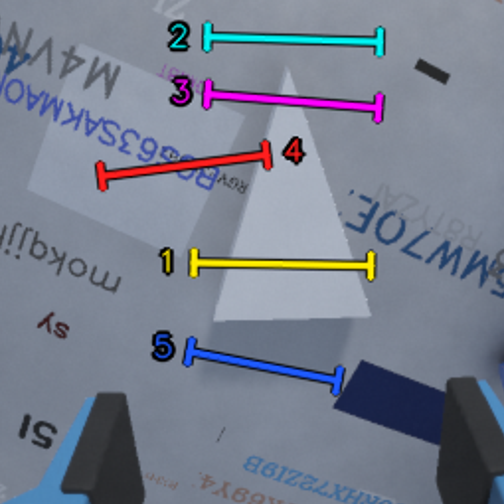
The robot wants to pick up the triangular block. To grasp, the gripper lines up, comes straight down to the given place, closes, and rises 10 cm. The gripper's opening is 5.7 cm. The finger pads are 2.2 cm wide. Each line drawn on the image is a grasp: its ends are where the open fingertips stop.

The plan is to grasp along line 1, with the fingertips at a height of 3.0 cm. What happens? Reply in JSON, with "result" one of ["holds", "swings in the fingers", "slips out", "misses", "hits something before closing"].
{"result": "misses"}
